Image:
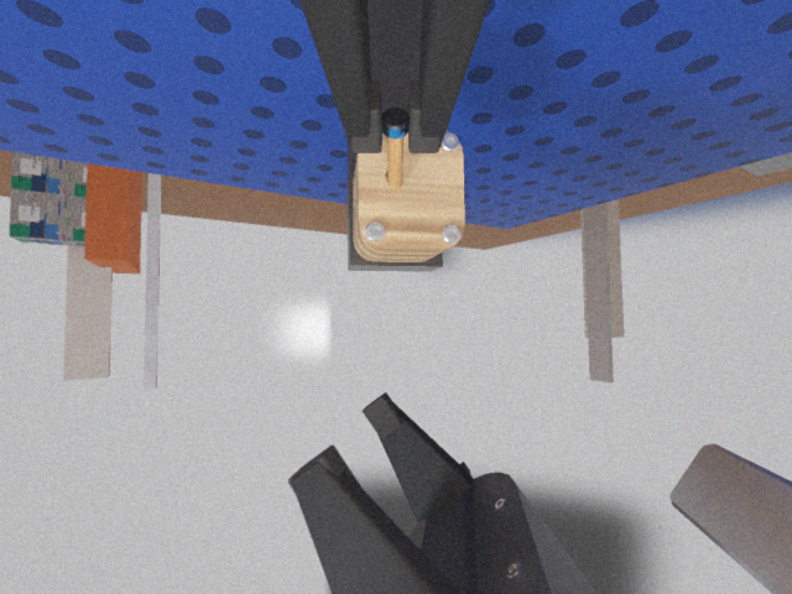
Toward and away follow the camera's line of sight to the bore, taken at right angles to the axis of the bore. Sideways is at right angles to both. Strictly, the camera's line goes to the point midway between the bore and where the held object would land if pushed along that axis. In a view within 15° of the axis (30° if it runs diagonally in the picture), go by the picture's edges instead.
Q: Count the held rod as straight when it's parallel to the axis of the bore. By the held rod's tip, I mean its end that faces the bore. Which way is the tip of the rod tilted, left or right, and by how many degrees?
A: Right, 16.2 degrees
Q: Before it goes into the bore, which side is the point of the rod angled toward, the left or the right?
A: It's angled toward the right.
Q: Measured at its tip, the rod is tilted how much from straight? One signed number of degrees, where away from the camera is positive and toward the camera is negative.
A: -12.6°
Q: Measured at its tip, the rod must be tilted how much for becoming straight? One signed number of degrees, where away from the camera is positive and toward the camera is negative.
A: +12.6°
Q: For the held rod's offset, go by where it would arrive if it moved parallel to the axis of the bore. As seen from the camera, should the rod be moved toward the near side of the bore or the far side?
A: far
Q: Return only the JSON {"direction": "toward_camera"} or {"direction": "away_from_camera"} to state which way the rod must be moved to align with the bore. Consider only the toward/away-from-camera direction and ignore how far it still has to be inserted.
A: {"direction": "away_from_camera"}
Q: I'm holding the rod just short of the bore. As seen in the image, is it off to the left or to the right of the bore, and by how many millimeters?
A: To the right, 1.4 mm
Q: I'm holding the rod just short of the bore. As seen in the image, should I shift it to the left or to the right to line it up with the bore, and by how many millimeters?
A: To the left, 1.4 mm
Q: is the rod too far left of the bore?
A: no
